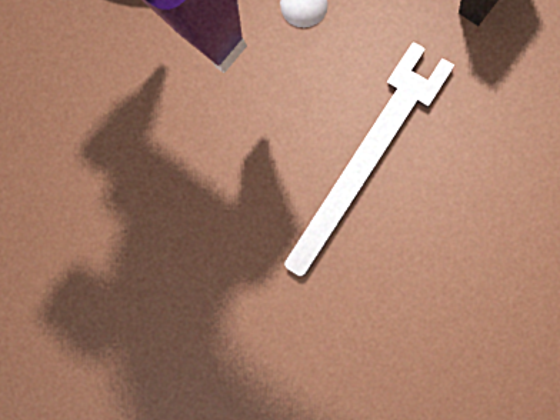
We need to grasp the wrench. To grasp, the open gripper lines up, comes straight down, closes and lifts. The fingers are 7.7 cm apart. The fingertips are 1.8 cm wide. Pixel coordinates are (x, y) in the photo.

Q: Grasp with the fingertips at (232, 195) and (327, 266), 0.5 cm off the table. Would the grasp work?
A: Yes.
